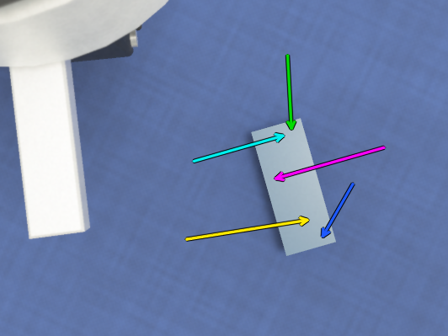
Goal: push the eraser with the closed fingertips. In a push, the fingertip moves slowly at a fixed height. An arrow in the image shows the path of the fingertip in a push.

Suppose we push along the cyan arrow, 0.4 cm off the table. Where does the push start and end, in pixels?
From (193, 161) to (282, 135)

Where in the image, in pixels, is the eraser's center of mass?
(292, 185)

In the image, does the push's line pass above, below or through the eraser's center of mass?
Above it

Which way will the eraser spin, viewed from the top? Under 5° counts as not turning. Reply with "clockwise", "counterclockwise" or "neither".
clockwise
